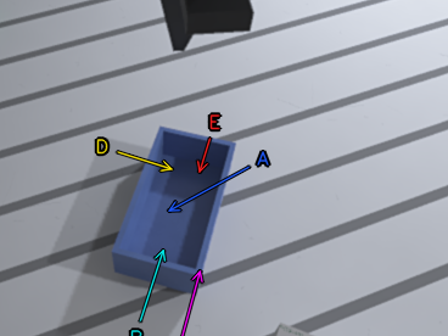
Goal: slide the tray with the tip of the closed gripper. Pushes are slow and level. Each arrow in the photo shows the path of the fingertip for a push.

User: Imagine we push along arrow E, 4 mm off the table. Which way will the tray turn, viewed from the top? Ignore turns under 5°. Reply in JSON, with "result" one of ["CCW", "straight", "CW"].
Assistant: {"result": "straight"}
